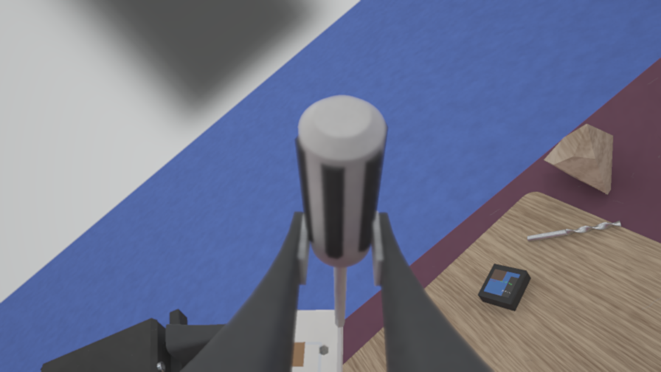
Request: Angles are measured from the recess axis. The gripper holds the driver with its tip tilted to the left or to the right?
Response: The tip is tilted to the left.

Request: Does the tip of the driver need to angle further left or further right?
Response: Further right

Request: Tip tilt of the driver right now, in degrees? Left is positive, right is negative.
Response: +2°

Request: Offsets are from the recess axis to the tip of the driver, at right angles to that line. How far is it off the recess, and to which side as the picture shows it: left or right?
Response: 9 mm to the right

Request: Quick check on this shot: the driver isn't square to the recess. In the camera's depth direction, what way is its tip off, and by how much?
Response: Away from the camera, 10°

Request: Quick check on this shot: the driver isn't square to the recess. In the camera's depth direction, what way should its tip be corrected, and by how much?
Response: Toward the camera, 10°

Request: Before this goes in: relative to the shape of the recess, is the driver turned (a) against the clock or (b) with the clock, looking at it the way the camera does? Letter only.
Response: b

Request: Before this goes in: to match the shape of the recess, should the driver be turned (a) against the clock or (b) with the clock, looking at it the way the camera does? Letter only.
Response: a

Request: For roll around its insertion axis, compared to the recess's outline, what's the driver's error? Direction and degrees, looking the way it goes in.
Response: Clockwise 19°

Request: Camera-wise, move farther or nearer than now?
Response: Nearer

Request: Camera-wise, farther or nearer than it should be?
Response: Farther
